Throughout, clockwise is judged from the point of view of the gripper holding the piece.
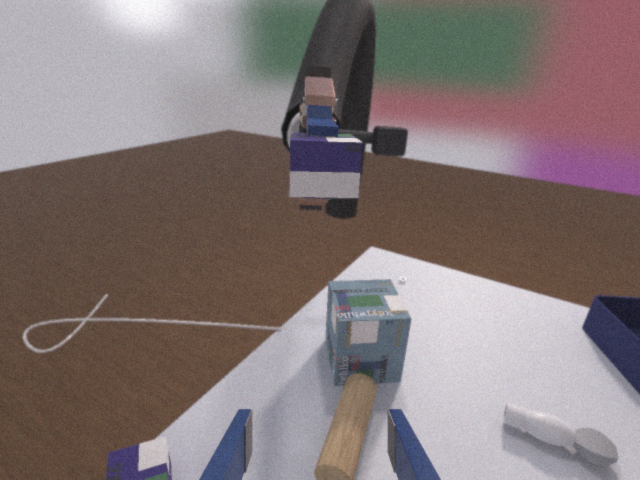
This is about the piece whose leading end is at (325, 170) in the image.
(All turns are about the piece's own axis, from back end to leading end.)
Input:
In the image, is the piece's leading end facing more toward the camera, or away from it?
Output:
Toward

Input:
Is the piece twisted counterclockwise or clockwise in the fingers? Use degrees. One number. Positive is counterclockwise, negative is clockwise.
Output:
-2

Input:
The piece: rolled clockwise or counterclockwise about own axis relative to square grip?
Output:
Clockwise
